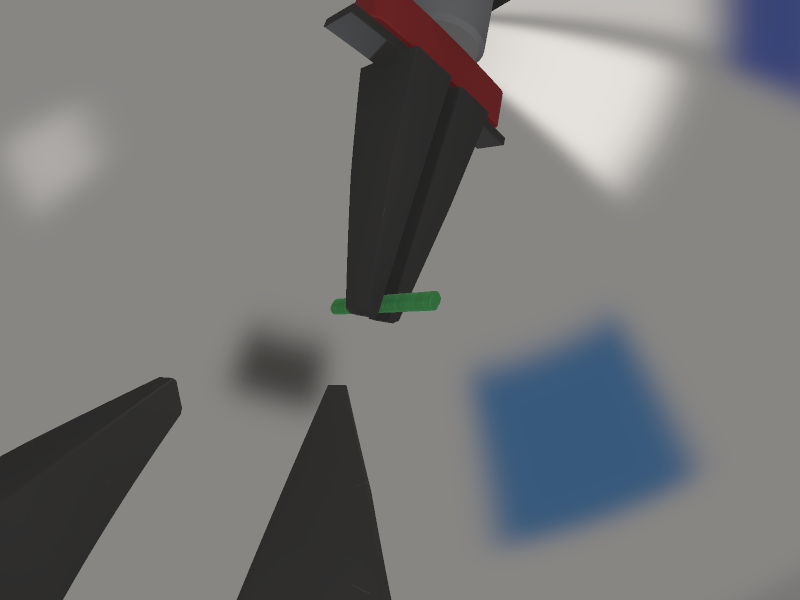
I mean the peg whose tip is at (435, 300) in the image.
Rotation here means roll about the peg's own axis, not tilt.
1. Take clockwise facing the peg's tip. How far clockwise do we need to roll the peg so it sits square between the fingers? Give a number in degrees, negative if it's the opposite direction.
-28
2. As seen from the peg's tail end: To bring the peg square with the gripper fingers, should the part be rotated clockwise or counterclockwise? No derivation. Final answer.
clockwise
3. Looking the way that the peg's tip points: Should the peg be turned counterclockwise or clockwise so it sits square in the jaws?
clockwise
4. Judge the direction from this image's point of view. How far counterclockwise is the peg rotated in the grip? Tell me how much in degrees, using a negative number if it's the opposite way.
-28
